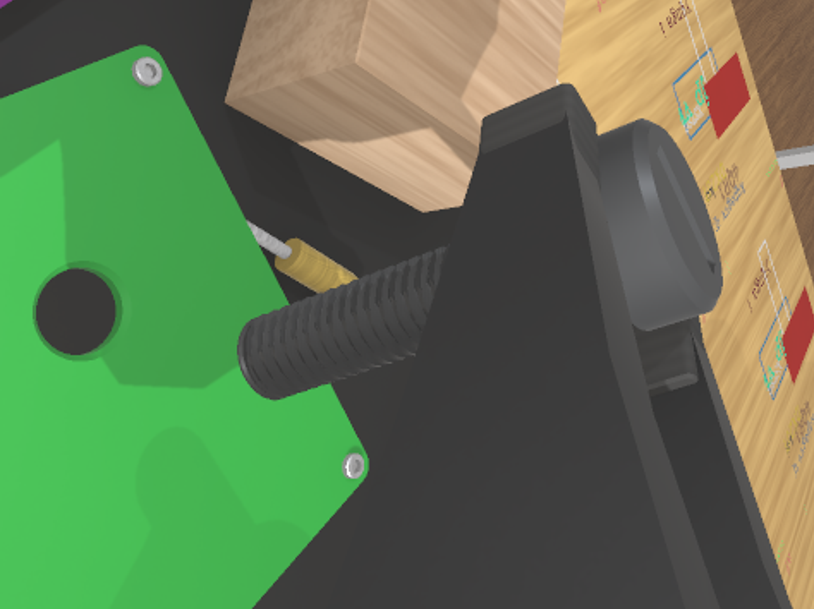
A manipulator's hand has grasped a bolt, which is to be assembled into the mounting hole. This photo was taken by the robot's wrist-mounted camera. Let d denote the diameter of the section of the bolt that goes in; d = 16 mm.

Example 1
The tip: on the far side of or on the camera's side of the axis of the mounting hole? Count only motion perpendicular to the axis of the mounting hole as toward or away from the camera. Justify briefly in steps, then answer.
Tip at (267, 358), mounting hole at (84, 310)
Gap along the axis ≈ 33.6 mm
Pushed straight in, it lands at (157, 364)
Its miss has a component of 71.4 px away from the camera
Scale that way ≈ 4.89 px/mm
Offset = 71.4 / 4.89 = 14.6 mm
So: far side
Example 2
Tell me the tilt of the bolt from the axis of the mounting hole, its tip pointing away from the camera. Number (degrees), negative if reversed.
-10
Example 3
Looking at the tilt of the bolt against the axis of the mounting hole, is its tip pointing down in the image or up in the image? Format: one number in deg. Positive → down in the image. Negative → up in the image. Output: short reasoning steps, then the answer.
Tip at (267, 358)
50 mm back along its center line: (503, 275)
If it were straight, that would be at (486, 345)
The difference has a component of 68.6 px up in the image
At about 6.47 px/mm, that's 68.6 / 6.47 = 10.6 mm
Its back end leans asin(10.6 / 50) = 12° that way, so its tip points down in the image
So: +12
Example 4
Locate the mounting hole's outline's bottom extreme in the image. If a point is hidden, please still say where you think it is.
(85, 354)
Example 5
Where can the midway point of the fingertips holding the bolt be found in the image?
(596, 212)
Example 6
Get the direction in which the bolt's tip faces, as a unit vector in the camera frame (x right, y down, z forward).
[-0.87, 0.33, 0.36]
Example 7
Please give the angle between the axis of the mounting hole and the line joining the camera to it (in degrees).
29°
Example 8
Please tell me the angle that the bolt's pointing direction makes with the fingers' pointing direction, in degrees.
87°
